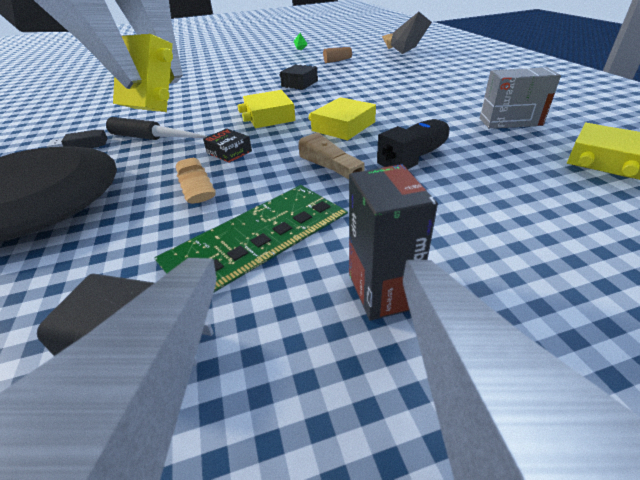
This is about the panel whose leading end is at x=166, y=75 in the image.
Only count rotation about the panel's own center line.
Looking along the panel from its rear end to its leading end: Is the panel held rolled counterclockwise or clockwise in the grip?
Counterclockwise

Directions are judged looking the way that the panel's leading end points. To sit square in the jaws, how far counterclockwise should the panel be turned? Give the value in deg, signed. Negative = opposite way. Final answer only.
-21

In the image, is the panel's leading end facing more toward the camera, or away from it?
Toward

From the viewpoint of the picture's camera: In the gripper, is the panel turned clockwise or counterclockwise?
Clockwise

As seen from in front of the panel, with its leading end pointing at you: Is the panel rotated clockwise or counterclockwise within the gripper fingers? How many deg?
Clockwise, 21°
